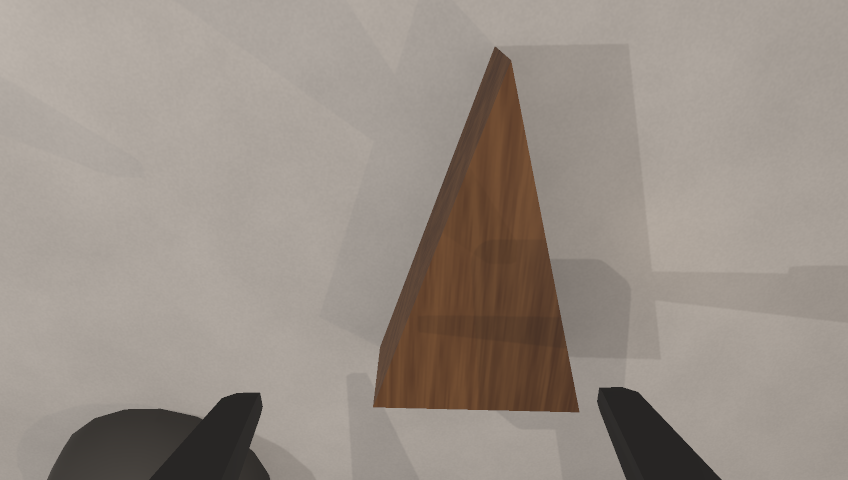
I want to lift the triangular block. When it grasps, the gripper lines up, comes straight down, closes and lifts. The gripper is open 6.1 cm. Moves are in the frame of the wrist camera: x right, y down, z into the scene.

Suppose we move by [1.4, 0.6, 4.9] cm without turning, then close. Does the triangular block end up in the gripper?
Yes

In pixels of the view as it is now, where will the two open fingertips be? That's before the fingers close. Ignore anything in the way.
[369, 368] and [592, 365]

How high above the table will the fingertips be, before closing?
1.0 cm

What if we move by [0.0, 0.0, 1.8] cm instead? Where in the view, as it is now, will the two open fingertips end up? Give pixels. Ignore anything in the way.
[286, 374] and [570, 370]

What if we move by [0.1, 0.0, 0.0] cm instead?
[268, 399] and [605, 394]
